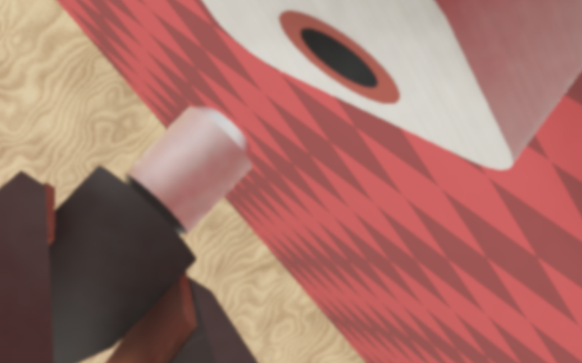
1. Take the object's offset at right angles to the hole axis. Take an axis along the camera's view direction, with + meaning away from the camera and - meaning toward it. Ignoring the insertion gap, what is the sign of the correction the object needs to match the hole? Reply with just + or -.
-
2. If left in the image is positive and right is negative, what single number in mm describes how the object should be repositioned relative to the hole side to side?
-5 mm
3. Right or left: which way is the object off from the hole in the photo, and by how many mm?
Left, 5 mm
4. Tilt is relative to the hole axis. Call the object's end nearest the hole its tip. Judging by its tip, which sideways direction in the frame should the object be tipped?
Left
